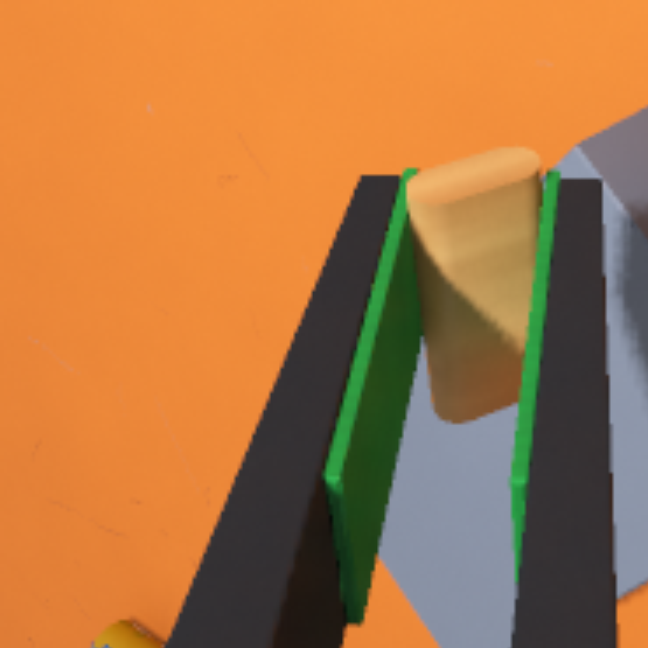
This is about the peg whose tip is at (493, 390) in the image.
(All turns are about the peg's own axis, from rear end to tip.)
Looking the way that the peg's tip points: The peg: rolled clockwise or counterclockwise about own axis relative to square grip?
counterclockwise
